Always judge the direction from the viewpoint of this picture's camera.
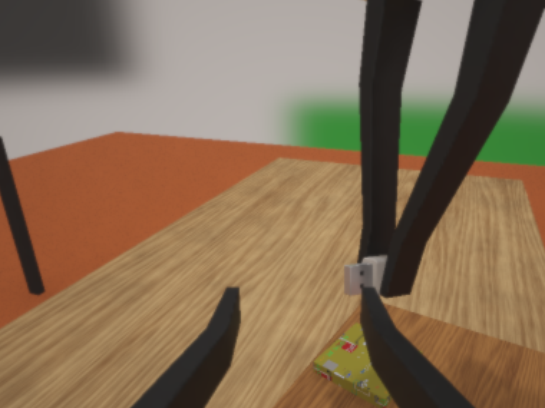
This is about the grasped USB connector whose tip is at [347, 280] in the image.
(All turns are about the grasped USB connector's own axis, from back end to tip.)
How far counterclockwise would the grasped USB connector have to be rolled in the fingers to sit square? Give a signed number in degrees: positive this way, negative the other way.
-17
